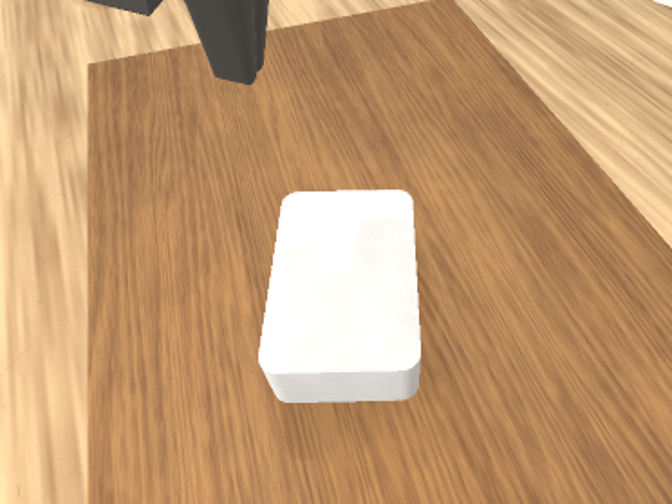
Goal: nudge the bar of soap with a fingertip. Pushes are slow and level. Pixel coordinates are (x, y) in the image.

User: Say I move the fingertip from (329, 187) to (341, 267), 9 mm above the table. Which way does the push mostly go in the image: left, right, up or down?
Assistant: down

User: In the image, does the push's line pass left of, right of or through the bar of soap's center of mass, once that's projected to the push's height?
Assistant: Through it

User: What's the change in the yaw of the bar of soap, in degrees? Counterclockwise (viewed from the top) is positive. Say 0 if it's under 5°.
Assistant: 0
